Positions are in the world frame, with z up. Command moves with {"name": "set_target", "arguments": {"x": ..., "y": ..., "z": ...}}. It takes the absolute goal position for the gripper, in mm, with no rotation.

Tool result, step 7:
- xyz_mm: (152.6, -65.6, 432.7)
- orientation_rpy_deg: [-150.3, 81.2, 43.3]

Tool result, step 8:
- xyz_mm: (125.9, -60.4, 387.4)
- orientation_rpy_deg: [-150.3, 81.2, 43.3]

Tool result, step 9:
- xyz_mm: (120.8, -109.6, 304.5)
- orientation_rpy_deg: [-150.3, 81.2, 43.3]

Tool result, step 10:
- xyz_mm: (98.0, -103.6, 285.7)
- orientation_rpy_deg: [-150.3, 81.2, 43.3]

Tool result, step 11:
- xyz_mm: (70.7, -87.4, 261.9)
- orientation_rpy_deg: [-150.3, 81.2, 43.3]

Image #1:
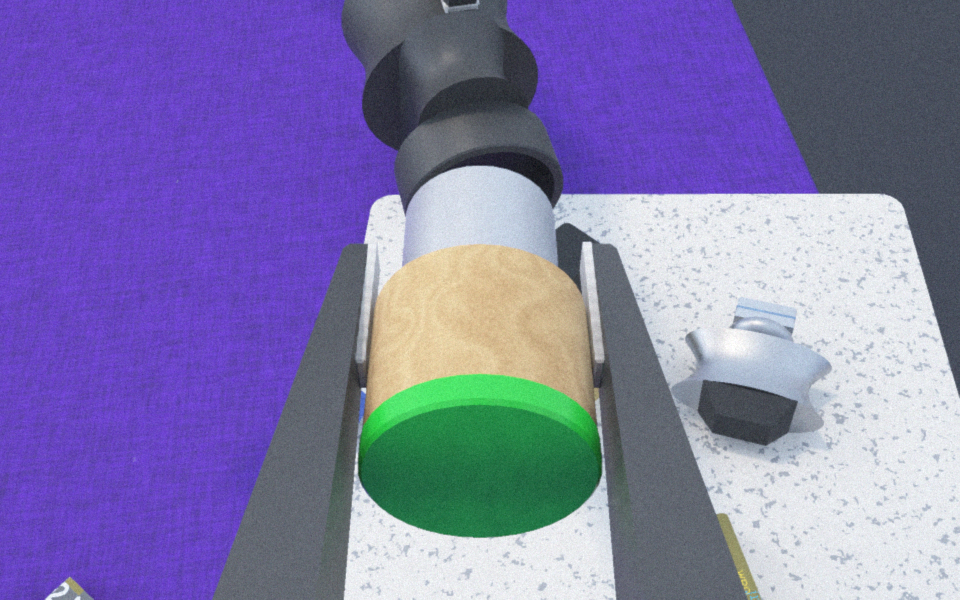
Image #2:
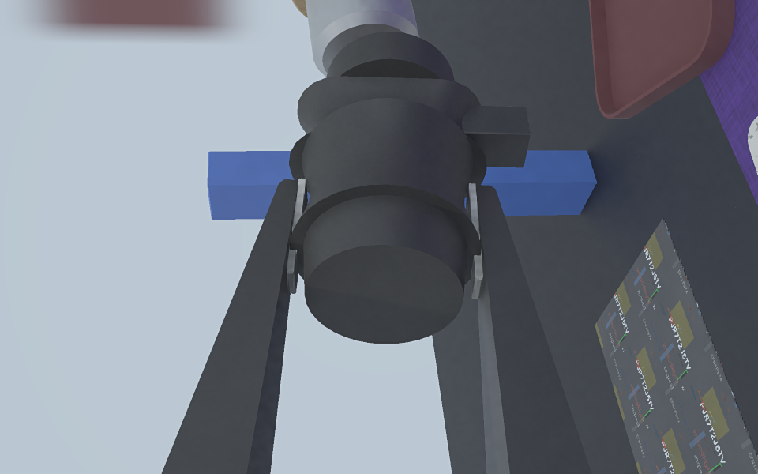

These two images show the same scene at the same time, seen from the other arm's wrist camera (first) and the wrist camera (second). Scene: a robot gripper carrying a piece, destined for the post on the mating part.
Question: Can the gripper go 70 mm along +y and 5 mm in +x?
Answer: {"name": "set_target", "arguments": {"x": 75.7, "y": -17.4, "z": 261.9}}

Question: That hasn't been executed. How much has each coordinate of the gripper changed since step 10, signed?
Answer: (-27.3, 16.2, -23.8)
